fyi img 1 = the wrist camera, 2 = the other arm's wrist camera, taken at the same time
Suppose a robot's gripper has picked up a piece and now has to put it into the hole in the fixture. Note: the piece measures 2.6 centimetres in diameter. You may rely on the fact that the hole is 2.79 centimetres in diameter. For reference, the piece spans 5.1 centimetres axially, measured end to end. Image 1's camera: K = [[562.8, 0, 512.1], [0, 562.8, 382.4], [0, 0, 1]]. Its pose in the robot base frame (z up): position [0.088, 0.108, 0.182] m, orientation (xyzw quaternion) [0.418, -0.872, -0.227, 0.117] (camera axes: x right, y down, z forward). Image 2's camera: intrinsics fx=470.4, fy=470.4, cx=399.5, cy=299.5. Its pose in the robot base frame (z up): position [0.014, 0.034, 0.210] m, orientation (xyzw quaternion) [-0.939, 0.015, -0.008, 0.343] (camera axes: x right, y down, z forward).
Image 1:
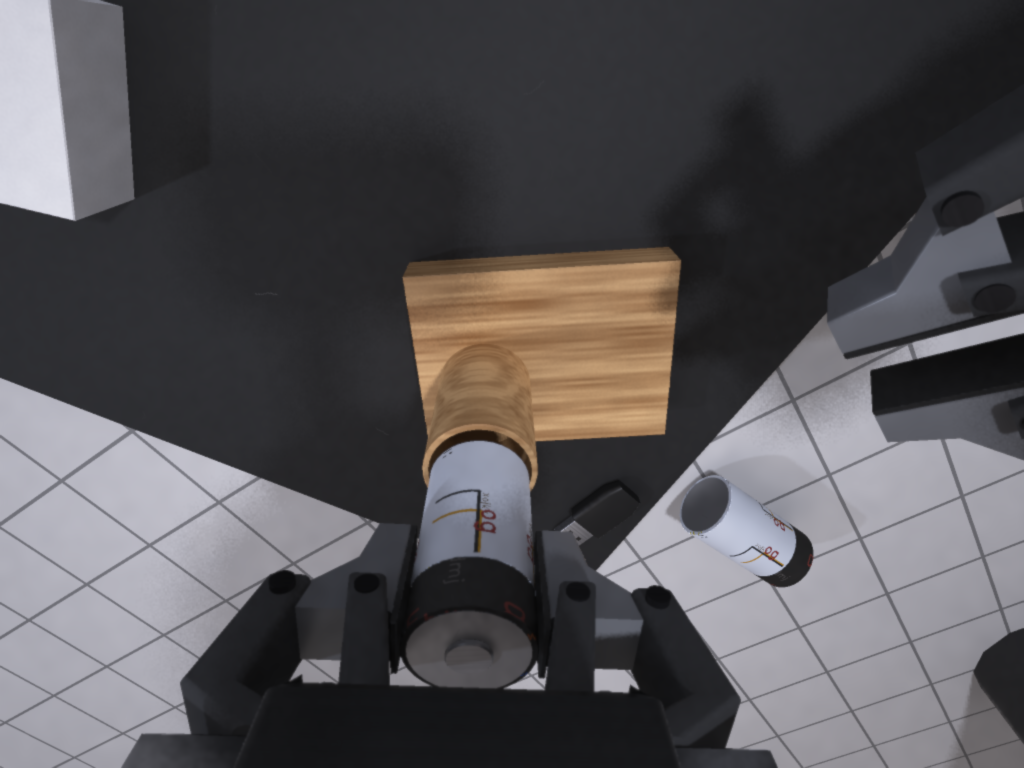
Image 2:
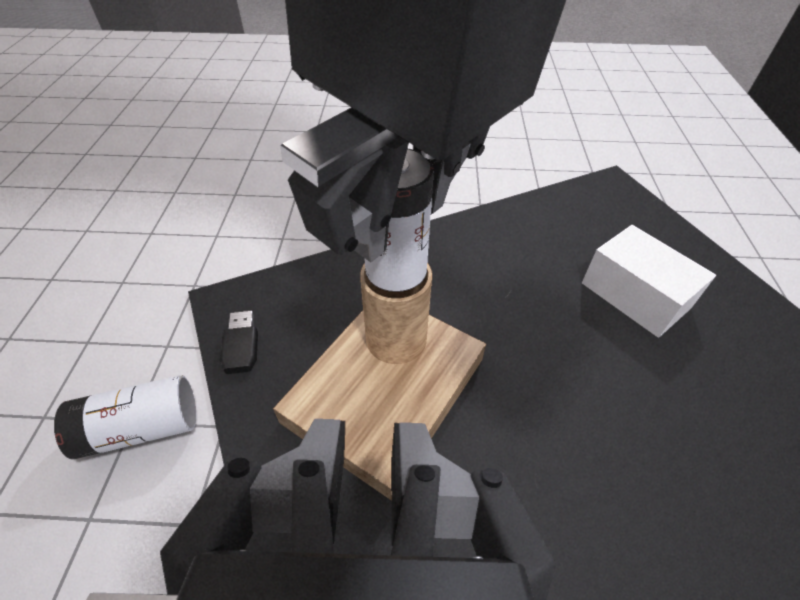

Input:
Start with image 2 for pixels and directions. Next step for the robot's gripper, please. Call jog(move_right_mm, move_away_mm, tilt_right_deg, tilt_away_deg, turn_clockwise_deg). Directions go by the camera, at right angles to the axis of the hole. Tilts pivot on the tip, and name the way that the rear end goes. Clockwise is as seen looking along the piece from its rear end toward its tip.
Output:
jog(0.0, 0.0, 0, 0, 0)
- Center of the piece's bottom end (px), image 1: [479, 480]
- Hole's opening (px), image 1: [480, 472]
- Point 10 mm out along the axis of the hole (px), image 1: [478, 497]
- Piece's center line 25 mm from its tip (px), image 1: [475, 552]
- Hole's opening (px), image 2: [396, 273]
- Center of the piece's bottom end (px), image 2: [396, 268]
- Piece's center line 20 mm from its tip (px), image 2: [396, 233]
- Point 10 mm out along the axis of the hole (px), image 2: [396, 257]
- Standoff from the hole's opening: 3.3 mm
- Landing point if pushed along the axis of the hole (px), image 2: [396, 273]
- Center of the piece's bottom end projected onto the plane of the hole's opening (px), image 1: [480, 472]
